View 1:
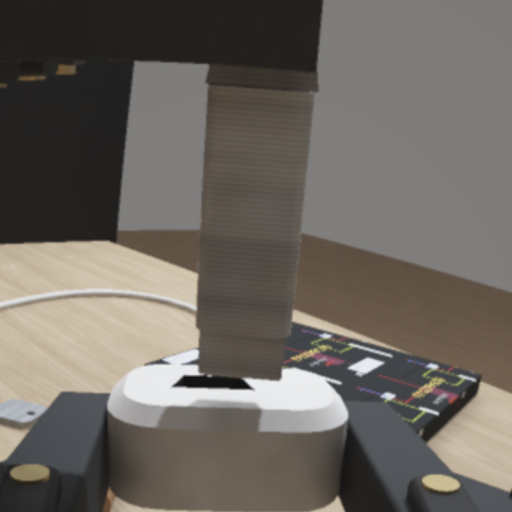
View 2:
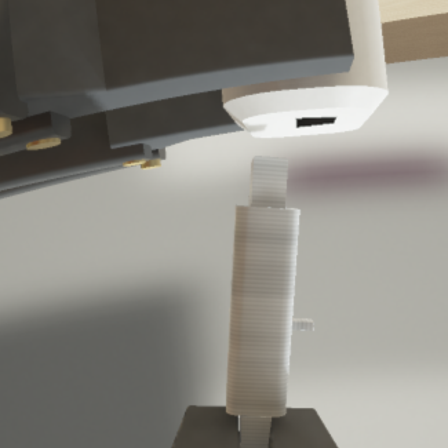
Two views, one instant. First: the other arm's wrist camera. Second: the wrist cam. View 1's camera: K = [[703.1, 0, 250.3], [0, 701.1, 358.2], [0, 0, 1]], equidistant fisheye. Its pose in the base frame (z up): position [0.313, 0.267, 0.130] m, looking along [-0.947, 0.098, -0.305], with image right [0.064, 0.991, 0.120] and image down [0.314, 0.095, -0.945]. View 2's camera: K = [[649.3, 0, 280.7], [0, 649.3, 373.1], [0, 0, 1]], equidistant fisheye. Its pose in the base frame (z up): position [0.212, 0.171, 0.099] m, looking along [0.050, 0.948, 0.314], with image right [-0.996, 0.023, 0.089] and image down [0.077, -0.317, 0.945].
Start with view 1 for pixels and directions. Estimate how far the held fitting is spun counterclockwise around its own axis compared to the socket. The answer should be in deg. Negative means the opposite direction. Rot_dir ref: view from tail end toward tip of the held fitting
-6
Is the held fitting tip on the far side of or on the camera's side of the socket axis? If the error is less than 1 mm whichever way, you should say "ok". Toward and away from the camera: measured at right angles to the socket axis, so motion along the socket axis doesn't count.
camera's side
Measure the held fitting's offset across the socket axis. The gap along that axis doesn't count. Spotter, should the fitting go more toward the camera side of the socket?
No
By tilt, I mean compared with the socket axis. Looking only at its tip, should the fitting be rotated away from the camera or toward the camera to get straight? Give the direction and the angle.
Toward the camera, 9°
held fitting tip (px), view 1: [240, 369]
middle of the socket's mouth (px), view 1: [212, 382]
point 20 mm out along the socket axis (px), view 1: [218, 257]
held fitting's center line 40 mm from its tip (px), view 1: [262, 91]
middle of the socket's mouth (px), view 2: [315, 121]
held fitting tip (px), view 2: [269, 158]
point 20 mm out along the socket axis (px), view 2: [326, 249]
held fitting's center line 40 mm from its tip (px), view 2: [254, 399]
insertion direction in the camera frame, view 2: [-0.09, -0.96, -0.26]
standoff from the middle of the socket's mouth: 5 mm
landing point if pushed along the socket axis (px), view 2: [266, 128]
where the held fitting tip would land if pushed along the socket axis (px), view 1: [238, 400]
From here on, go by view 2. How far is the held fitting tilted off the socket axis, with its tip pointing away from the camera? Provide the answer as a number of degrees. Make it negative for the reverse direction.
0
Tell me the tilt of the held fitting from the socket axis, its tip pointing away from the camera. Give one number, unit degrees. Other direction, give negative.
0
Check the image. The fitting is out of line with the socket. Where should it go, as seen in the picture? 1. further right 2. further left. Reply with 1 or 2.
1
